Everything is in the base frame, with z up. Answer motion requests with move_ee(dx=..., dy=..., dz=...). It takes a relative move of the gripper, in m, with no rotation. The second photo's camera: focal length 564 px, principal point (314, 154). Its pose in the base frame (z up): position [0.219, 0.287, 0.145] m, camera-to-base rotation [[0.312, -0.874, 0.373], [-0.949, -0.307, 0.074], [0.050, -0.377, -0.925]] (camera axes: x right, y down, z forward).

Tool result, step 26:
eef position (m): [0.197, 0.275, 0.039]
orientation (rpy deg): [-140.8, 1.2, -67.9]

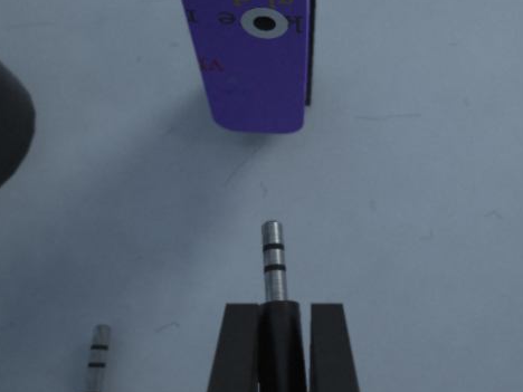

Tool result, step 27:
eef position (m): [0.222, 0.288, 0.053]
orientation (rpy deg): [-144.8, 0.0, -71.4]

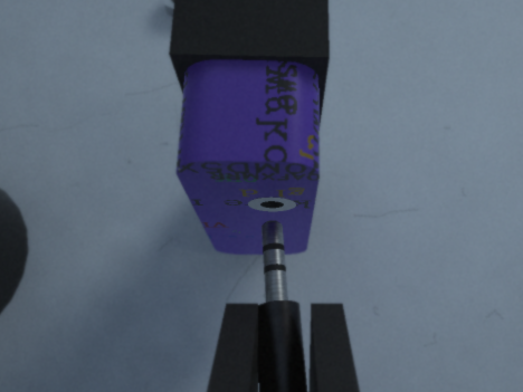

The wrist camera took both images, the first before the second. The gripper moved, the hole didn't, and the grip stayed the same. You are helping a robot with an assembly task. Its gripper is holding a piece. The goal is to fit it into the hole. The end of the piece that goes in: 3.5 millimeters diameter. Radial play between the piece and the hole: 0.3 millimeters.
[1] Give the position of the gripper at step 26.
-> [0.197, 0.275, 0.039]
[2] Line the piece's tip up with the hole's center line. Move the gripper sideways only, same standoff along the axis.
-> move_ee(dx=0.000, dy=0.000, dz=0.000)
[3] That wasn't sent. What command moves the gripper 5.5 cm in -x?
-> move_ee(dx=-0.055, dy=0.000, dz=0.000)
